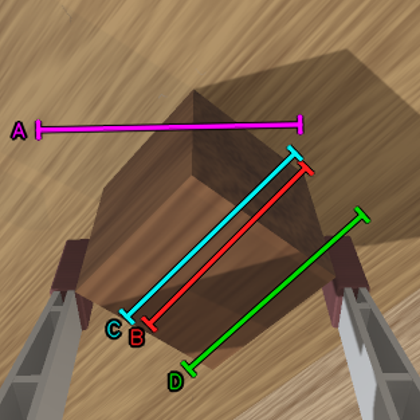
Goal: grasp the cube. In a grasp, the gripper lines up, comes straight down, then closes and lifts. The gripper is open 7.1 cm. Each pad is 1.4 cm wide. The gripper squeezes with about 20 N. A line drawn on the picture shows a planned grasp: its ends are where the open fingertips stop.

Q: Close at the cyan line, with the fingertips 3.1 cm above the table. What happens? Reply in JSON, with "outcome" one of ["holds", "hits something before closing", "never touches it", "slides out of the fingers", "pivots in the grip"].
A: {"outcome": "holds"}
